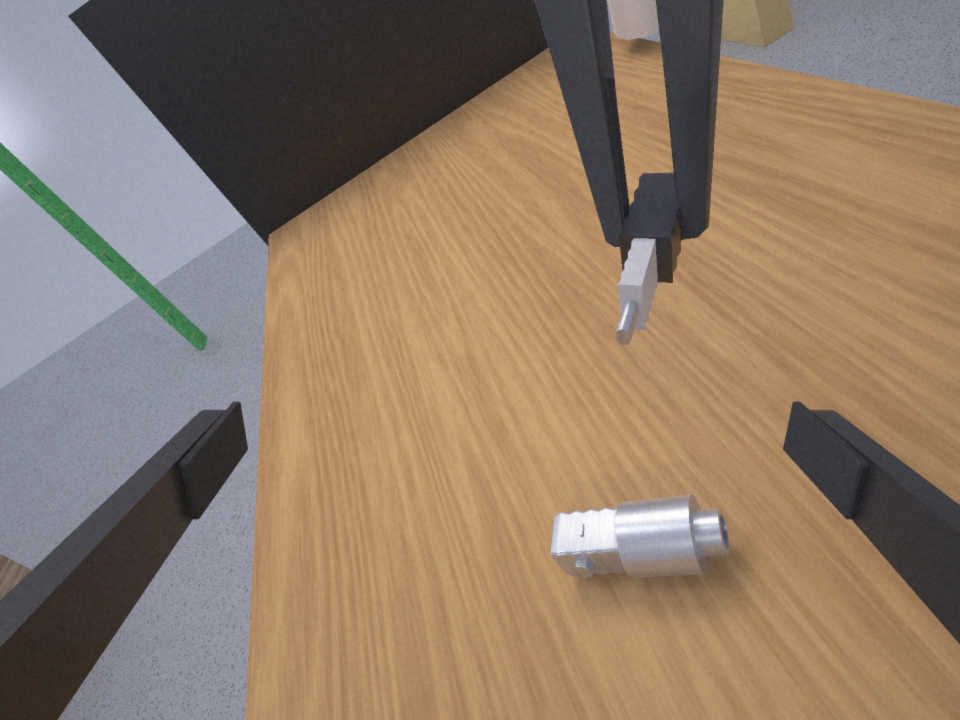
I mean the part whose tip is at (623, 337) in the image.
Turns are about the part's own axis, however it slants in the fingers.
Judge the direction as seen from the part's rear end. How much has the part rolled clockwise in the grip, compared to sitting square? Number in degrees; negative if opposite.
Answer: -10.3
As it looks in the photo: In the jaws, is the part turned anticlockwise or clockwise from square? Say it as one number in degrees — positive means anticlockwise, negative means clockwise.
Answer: -10.3
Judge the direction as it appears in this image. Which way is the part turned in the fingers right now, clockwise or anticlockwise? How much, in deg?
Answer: Clockwise, 10.3 degrees
